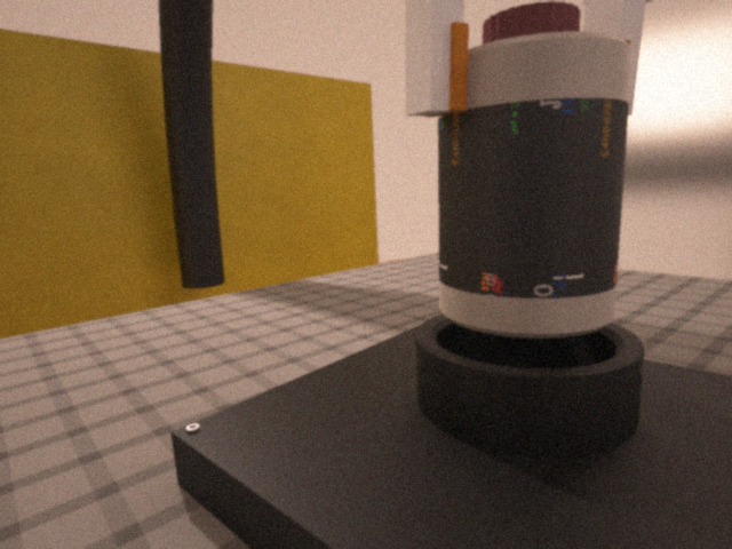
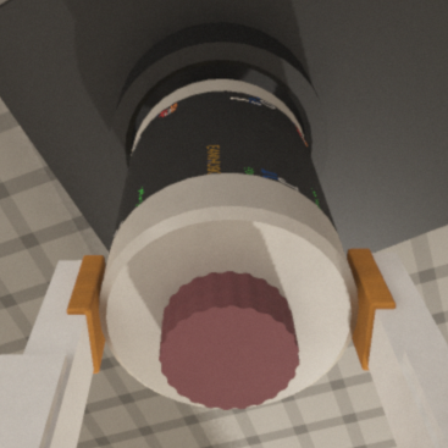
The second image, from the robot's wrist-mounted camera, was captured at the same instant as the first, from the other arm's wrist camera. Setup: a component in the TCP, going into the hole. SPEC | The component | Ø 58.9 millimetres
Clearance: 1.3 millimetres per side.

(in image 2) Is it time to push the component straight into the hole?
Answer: Yes. It's lined up and straight, so push it straight in.

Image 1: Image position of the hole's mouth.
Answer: (521, 333)

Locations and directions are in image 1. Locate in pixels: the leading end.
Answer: (521, 312)

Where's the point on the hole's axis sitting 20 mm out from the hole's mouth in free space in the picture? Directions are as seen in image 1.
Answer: (522, 280)

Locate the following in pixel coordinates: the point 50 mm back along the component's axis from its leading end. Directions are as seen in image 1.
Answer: (525, 171)

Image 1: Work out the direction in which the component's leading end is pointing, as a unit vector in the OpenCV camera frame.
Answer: [0.04, 0.98, 0.19]

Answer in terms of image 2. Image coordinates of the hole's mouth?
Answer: (217, 152)

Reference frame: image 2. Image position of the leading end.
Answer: (218, 162)

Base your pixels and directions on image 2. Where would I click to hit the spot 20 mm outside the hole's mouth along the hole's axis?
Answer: (219, 178)

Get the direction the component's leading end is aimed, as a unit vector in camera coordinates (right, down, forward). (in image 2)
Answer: [0.06, -0.54, 0.84]

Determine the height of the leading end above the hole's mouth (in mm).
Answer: 7.8 mm

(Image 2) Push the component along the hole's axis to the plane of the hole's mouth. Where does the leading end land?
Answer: (217, 152)

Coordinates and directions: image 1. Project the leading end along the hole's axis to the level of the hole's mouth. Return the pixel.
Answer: (521, 333)

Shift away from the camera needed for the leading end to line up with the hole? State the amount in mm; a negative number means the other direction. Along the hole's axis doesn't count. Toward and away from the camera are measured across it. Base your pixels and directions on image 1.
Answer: 0.0
